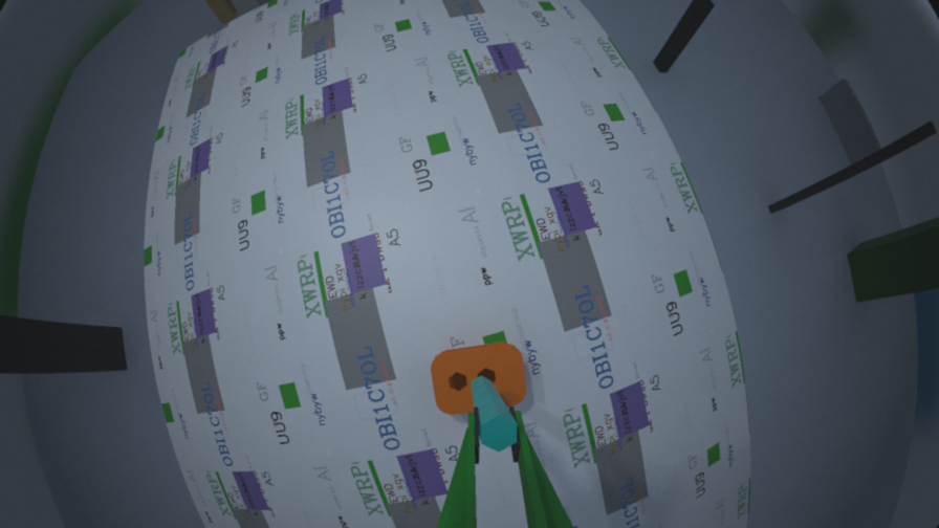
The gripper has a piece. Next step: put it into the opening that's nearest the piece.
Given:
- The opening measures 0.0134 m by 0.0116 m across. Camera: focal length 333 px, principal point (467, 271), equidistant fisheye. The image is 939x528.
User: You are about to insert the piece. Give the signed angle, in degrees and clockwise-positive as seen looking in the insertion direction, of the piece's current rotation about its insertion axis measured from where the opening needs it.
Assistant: +8°
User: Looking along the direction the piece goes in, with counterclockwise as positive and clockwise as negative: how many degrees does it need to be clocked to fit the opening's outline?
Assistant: 8°
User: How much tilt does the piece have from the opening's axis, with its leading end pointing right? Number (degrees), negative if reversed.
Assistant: -1
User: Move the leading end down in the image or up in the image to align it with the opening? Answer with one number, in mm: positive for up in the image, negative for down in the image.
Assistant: 0.3
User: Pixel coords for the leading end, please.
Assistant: (481, 386)
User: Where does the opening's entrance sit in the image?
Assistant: (486, 377)
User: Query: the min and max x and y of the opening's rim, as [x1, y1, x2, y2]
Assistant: [477, 368, 496, 387]
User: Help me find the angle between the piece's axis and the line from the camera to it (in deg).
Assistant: 10
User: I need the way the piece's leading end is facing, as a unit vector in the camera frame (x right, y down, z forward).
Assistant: [-0.02, 0.17, 0.98]
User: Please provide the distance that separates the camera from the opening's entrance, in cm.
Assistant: 22.1 cm
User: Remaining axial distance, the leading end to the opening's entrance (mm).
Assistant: Hard to tell when looking along the axis: roughly 15 to 38 mm. A look from the side would settle it.
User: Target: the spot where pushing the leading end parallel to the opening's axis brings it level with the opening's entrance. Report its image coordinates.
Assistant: (479, 378)
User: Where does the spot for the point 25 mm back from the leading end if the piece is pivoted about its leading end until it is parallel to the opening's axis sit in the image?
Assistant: (483, 395)
